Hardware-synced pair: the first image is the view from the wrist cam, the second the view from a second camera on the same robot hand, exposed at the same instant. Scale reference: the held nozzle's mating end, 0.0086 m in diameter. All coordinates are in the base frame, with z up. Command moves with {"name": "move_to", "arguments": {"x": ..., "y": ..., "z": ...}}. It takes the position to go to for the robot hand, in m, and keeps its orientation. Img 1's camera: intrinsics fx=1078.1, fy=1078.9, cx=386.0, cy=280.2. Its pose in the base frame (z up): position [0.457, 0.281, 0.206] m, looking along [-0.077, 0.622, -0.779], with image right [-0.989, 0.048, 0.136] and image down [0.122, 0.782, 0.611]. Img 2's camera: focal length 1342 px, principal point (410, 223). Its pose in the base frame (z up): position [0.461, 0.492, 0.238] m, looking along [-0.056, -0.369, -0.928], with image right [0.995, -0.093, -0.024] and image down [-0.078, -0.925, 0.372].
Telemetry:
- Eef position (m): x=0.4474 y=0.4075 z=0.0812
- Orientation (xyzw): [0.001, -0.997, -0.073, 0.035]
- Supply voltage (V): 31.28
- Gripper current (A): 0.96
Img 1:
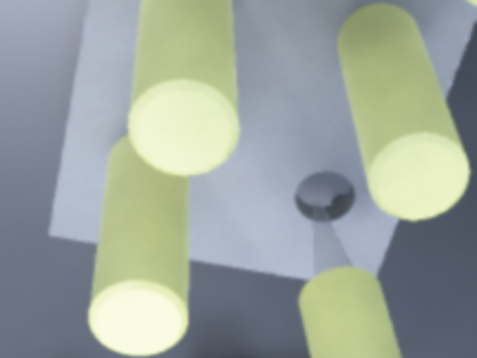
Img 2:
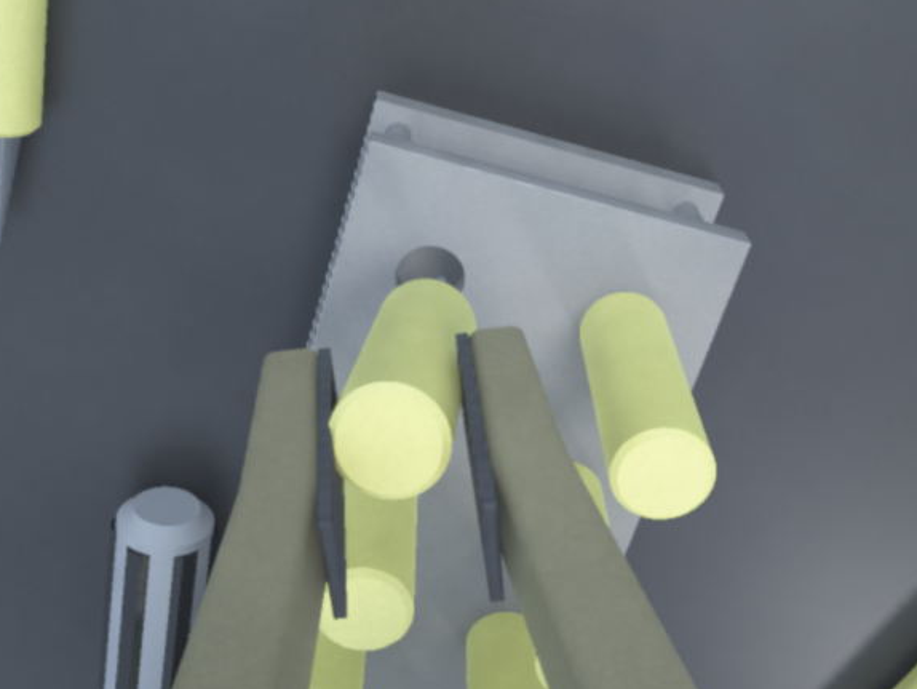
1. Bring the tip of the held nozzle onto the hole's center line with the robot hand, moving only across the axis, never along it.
{"name": "move_to", "arguments": {"x": 0.4455, "y": 0.4075, "z": 0.0812}}
